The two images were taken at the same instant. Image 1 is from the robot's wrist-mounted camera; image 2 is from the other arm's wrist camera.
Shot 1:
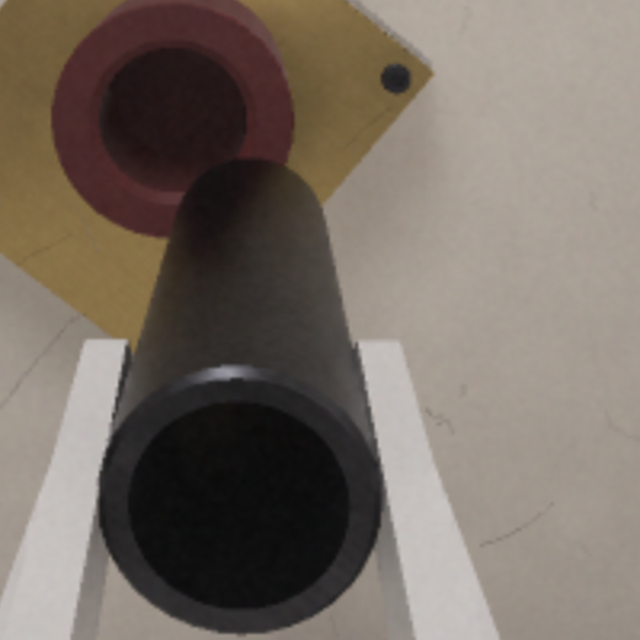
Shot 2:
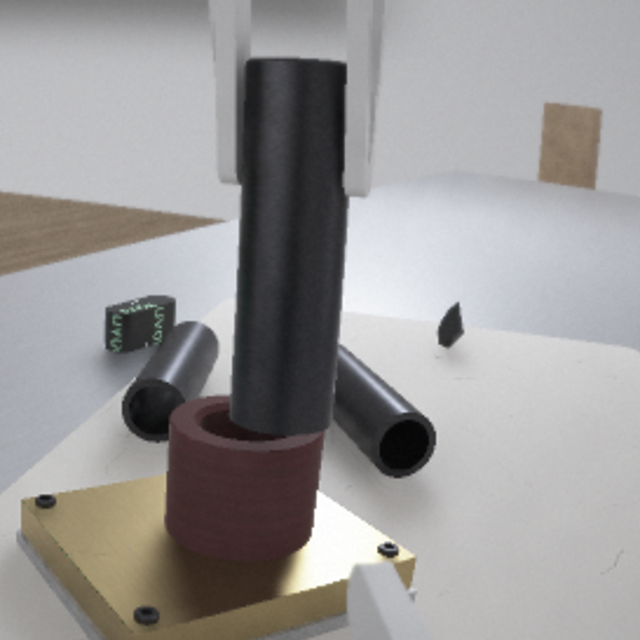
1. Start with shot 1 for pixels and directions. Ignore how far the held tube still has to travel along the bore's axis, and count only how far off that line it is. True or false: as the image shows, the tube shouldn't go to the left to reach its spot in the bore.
False
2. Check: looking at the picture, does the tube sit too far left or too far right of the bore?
Too far right
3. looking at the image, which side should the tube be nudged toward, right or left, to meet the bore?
left
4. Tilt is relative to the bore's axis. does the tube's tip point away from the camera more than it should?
yes
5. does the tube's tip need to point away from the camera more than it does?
no
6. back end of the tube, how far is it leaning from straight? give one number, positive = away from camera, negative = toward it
-2.2°
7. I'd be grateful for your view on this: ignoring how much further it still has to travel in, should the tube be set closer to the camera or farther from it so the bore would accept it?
closer
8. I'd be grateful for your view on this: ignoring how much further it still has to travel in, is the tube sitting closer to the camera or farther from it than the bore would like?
farther
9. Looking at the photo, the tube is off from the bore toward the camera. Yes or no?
No
